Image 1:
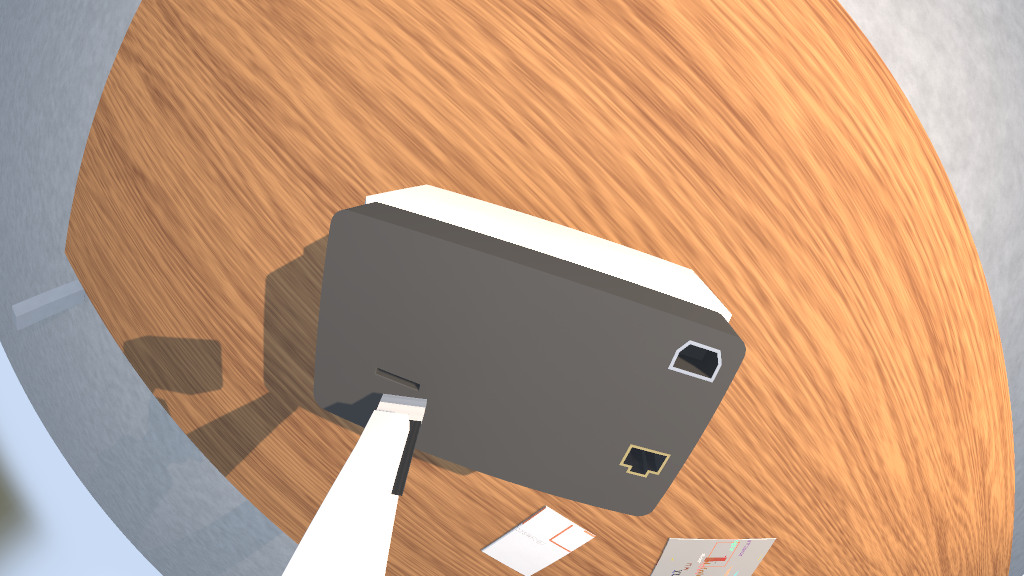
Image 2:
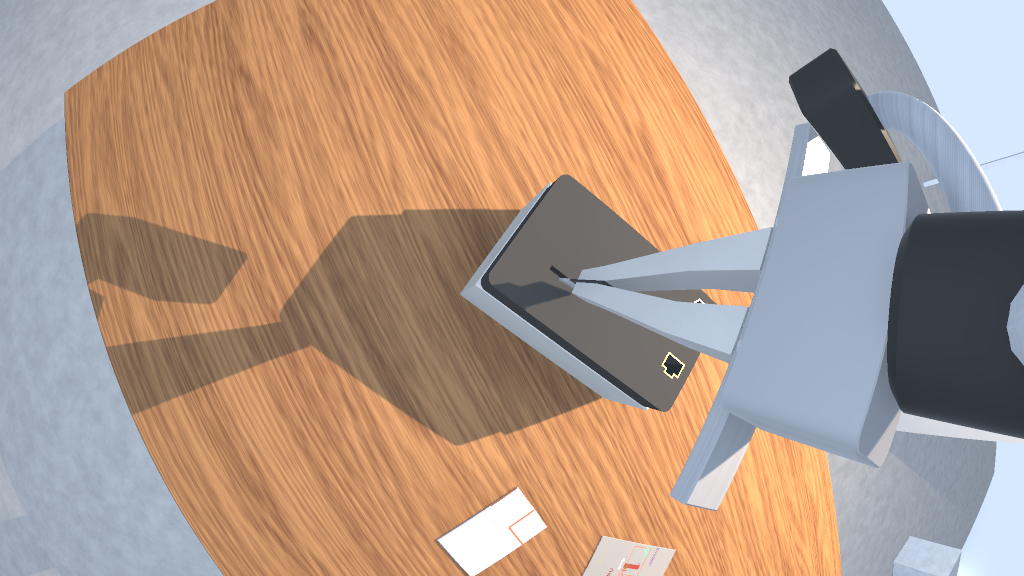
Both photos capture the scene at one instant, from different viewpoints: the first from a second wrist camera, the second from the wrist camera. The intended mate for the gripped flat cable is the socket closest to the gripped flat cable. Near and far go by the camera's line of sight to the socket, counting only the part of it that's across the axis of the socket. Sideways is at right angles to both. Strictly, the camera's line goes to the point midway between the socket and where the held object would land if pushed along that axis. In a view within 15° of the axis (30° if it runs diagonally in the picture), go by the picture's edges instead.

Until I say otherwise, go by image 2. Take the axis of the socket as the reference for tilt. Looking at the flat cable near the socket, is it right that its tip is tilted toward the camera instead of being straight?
Yes
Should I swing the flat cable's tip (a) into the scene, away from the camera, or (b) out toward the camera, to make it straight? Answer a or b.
a
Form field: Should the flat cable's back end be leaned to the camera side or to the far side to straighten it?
The back end should be leaned 5° to the camera side.
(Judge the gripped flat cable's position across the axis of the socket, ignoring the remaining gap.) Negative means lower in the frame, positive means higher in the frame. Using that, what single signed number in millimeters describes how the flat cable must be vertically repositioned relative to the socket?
+5.3 mm
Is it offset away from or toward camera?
Away
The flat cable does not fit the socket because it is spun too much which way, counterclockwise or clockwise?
counterclockwise
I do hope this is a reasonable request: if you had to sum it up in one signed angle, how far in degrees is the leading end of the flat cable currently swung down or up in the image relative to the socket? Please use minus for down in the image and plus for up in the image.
+10°
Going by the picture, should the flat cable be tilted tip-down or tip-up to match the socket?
tip-down
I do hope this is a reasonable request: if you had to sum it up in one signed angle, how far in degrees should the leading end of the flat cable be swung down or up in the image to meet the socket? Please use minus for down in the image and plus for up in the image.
-10°
